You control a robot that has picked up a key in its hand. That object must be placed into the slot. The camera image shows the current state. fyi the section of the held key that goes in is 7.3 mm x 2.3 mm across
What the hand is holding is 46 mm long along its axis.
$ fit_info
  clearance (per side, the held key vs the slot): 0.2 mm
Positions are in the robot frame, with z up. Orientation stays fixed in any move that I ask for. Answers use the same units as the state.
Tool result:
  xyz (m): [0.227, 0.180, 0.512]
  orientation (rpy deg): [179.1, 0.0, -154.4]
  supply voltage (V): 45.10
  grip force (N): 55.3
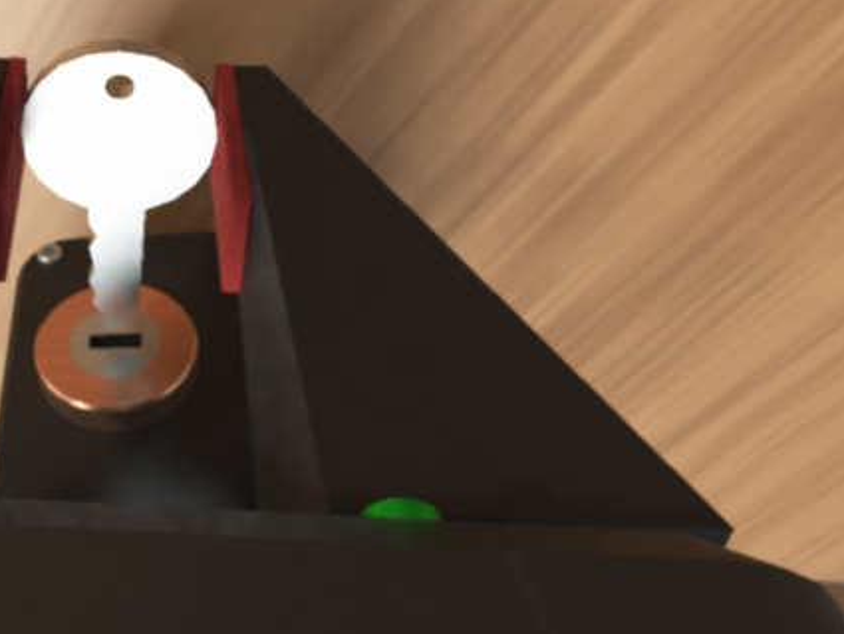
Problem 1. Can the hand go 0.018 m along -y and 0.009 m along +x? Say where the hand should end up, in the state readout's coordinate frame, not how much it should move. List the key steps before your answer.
Now at [0.227, 0.180, 0.512]
Move by [0.009, -0.018, 0.000]
x: 0.227 + 0.009 = 0.236
y: 0.180 - 0.018 = 0.162
z: 0.512 + 0.000 = 0.512
So: [0.236, 0.162, 0.512]
